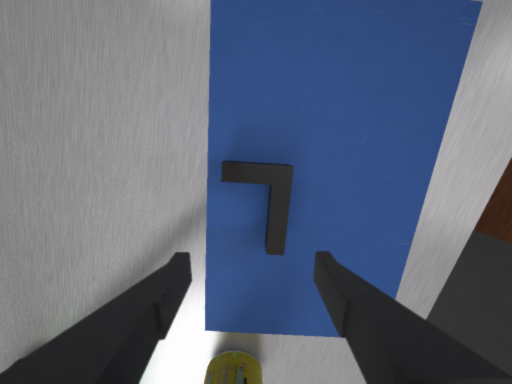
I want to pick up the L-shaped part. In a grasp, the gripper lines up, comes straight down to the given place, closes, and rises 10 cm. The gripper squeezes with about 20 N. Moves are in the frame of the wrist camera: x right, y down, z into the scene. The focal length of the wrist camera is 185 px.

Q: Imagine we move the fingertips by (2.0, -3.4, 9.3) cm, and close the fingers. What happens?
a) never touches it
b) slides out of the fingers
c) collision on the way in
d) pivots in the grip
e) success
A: e
